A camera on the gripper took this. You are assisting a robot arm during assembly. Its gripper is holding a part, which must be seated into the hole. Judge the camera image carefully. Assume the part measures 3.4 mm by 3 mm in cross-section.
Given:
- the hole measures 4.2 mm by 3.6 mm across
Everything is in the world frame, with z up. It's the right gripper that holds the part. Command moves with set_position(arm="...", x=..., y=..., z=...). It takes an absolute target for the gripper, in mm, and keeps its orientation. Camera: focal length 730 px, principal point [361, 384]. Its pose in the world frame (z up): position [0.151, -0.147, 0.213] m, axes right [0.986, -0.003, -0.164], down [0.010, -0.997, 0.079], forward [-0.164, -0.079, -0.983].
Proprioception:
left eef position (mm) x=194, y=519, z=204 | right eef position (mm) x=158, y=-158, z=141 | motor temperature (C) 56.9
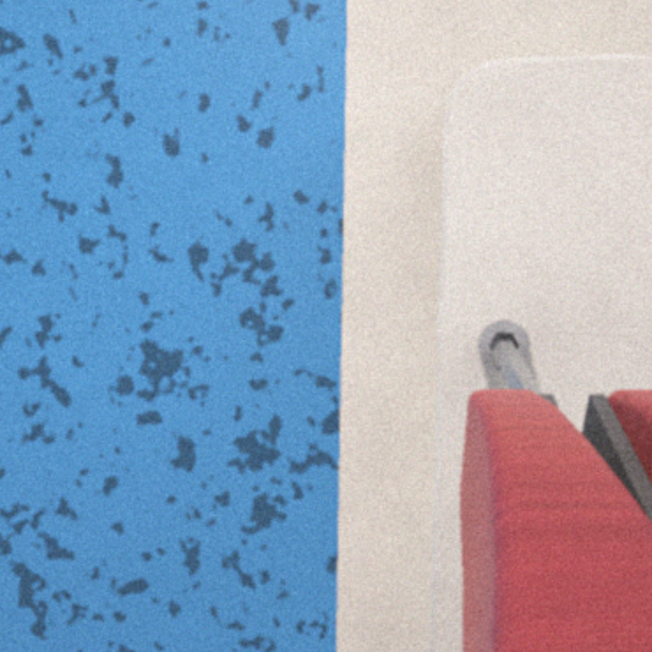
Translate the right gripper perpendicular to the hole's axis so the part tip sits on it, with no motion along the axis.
set_position(arm="right", x=158, y=-157, z=141)
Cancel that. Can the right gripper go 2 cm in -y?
set_position(arm="right", x=158, y=-178, z=141)
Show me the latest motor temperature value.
56.9 C
